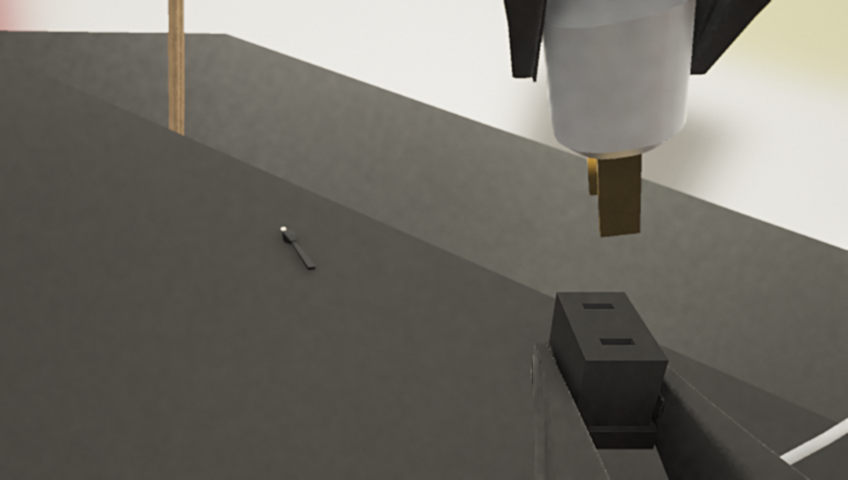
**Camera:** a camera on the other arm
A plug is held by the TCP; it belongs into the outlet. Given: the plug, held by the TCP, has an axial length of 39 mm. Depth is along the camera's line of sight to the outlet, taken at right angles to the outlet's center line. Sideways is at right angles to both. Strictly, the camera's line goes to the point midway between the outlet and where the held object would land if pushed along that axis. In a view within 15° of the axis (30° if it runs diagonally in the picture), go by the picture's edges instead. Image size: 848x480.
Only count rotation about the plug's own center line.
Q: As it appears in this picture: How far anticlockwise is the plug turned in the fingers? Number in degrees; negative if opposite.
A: 0
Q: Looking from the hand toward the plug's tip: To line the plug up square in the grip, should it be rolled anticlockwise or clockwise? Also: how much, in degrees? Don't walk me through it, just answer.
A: 0 degrees
